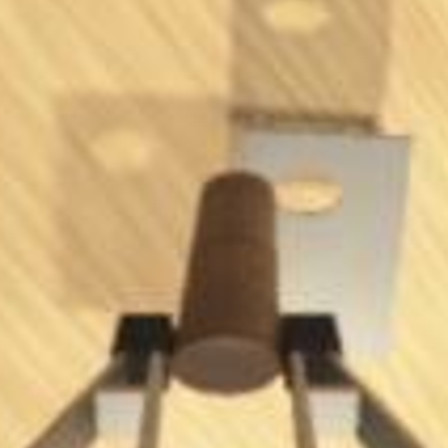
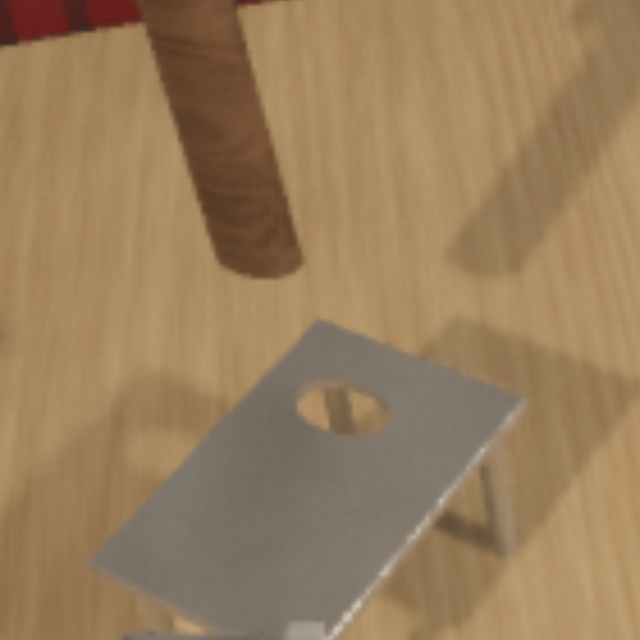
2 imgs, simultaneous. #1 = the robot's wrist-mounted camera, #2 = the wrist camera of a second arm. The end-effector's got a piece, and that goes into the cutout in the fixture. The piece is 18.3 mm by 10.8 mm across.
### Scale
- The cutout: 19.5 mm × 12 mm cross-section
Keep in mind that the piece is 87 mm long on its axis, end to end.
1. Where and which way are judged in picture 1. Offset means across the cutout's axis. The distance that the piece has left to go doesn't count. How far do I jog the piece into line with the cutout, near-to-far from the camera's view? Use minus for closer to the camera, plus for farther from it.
+10.6 mm

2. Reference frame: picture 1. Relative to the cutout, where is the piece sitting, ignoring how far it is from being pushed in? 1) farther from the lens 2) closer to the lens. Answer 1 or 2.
2

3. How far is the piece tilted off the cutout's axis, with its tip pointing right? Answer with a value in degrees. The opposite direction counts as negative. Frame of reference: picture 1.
2

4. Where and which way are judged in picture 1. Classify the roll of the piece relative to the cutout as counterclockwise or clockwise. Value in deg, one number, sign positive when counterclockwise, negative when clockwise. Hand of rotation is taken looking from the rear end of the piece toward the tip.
2

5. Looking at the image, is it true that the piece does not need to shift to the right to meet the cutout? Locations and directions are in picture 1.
No

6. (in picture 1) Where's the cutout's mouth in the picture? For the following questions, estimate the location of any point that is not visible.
(307, 193)

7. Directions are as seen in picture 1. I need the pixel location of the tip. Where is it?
(238, 192)

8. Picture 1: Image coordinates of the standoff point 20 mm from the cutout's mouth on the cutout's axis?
(313, 218)

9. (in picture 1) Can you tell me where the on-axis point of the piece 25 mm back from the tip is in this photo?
(235, 229)

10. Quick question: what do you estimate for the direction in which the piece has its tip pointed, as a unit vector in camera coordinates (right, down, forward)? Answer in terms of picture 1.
[0.03, -0.44, 0.90]

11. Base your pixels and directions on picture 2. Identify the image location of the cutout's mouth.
(342, 406)

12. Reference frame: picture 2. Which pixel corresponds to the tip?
(258, 256)

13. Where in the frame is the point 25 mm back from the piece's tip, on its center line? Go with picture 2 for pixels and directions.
(225, 143)

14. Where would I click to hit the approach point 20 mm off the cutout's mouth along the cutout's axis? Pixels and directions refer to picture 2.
(324, 324)

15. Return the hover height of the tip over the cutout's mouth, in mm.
22.6 mm

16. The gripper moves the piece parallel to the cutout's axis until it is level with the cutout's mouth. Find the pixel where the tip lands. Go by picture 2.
(280, 348)

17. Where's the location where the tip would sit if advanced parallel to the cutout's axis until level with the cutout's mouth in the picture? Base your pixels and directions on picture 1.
(237, 166)

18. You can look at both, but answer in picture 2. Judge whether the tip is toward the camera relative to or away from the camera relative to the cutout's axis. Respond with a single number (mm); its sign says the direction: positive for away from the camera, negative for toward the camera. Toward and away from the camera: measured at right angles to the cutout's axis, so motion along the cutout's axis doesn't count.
18.5

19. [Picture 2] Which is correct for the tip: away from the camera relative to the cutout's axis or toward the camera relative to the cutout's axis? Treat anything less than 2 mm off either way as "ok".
Away

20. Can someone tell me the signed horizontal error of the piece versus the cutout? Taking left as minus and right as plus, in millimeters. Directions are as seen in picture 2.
-8.5 mm

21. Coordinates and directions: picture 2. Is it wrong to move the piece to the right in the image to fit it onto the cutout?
No
